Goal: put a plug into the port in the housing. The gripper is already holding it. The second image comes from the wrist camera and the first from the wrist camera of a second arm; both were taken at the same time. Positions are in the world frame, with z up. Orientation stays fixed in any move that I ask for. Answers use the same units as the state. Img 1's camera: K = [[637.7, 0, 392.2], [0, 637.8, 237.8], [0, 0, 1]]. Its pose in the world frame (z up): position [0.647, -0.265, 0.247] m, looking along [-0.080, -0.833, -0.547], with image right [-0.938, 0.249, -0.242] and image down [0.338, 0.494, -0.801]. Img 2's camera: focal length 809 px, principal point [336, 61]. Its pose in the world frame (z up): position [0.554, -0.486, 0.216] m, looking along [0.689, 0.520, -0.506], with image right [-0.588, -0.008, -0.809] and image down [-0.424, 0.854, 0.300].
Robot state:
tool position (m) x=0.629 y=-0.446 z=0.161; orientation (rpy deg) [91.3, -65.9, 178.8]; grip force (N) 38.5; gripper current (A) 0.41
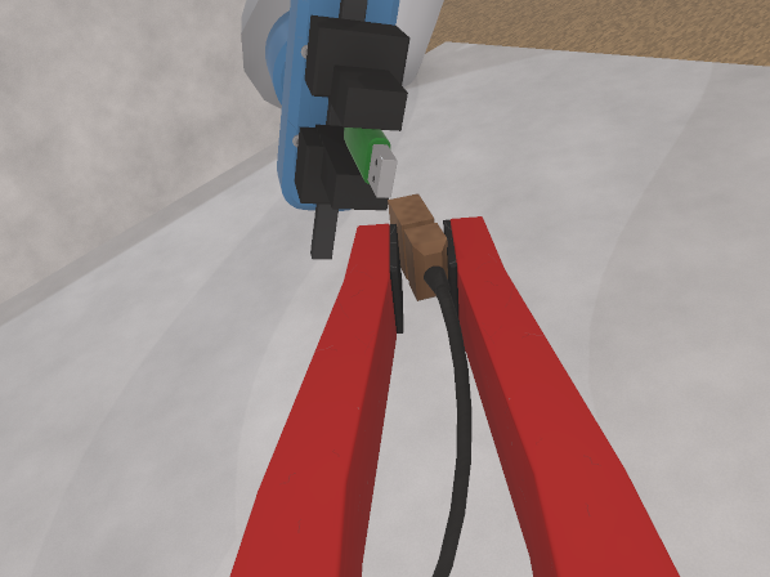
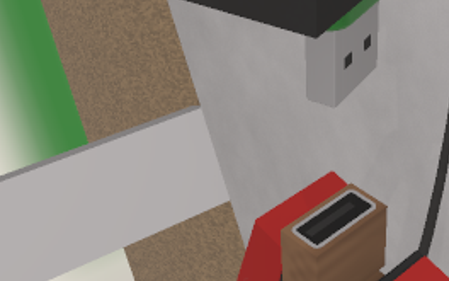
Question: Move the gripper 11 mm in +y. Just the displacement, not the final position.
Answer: x=0.000 y=0.011 z=0.000
